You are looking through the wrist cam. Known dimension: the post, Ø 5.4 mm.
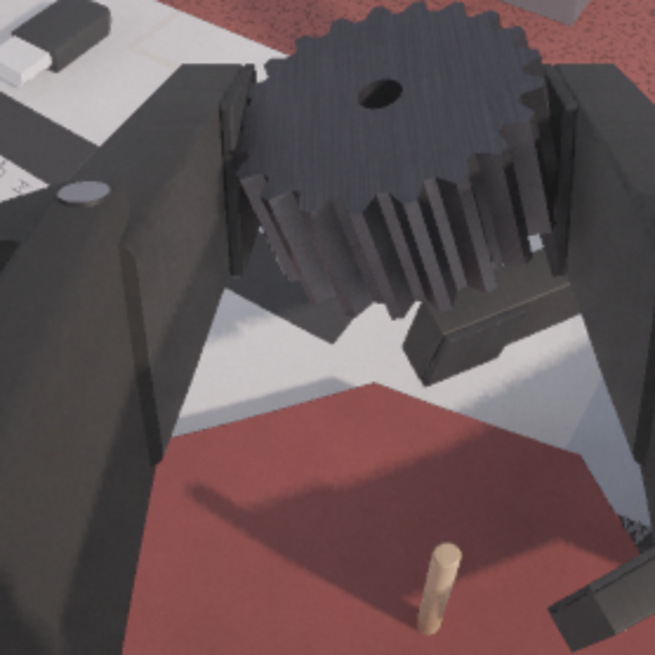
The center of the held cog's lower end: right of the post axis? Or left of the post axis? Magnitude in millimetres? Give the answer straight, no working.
Left, 14 mm
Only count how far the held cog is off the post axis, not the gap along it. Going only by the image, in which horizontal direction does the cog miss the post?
Leftward
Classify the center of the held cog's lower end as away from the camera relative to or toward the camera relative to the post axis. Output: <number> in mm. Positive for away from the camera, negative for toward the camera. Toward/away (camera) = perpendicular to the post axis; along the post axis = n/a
14
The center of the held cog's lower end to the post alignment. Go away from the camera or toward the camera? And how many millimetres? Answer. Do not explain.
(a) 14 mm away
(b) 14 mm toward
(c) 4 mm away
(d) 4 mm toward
b
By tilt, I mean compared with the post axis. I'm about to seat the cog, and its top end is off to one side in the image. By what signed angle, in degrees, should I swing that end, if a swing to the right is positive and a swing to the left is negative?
17°
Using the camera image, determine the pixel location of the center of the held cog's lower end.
(414, 200)
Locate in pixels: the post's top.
(446, 554)
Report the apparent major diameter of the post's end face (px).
24 px
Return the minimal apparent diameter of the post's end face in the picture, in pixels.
21 px
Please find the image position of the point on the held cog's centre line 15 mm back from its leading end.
(387, 116)
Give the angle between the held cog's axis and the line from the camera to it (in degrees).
47°
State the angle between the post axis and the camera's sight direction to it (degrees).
23°
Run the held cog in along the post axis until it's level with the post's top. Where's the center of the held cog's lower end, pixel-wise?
(387, 479)
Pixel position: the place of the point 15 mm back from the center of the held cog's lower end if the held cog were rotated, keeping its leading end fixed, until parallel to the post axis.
(422, 116)
